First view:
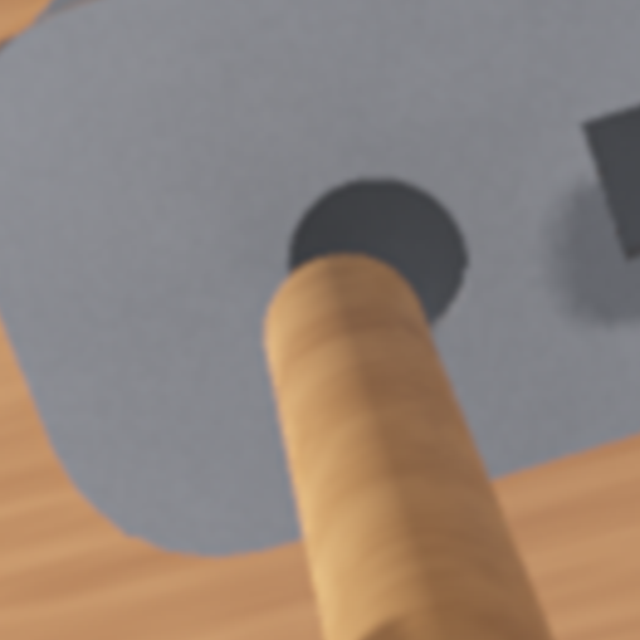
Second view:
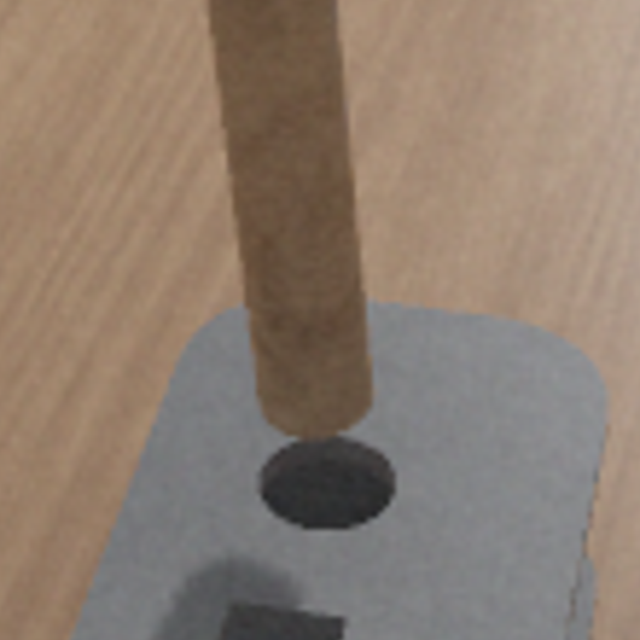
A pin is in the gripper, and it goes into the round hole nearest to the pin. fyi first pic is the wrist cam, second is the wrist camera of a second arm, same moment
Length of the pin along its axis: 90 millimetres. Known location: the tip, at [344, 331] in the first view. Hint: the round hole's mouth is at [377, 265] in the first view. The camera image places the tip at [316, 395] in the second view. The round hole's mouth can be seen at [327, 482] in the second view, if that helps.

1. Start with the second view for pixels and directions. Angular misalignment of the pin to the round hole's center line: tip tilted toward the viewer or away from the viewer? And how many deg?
7 degrees away
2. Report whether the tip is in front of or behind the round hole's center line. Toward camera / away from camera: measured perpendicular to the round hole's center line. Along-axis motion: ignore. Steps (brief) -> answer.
The second view: tip at [316, 395], round hole at [327, 482]
The first view: tip at [344, 331], round hole at [377, 265]
Let g be the gap along the axis, d the offset away from the second view's camera, and s the offset to the right in the second view
s ≈ -1.2 mm
In the second view it looks 8.9 mm out along the axis: 0.74 g + 0.67 d = 8.9
In the first view it looks -1.7 mm across the axis (right is positive): -0.77 d - 0.63 s = -1.7
Solving: g = 9.1 mm, d = 3.2 mm
=> behind
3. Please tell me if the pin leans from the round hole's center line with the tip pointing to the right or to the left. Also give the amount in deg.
4 degrees right
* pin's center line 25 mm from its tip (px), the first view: [377, 442]
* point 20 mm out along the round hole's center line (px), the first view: [366, 341]
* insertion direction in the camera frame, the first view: [0.00, -0.33, 0.94]
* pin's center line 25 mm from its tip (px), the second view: [296, 221]
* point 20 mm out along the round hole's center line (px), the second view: [327, 333]
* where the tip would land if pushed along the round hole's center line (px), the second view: [316, 461]
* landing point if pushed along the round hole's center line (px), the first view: [350, 297]
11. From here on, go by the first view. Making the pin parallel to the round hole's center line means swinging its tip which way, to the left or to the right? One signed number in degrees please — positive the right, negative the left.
8
